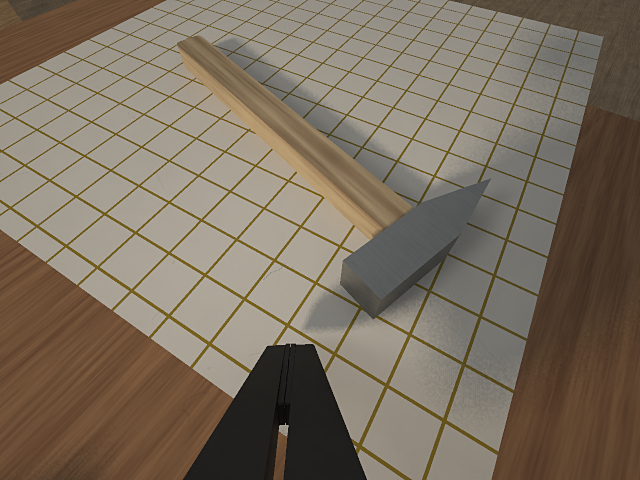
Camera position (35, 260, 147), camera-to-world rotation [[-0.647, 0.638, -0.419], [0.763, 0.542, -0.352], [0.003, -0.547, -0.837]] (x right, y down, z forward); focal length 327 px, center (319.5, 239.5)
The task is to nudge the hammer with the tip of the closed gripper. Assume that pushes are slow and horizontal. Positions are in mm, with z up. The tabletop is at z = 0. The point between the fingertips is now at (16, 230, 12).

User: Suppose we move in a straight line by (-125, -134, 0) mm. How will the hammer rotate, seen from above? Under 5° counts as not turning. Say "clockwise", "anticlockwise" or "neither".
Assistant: clockwise

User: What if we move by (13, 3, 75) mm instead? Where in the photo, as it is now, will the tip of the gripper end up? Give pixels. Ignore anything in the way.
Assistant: (225, 312)

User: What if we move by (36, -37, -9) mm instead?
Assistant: (169, 364)

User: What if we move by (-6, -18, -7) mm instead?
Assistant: (272, 320)

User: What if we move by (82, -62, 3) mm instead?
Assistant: (6, 414)
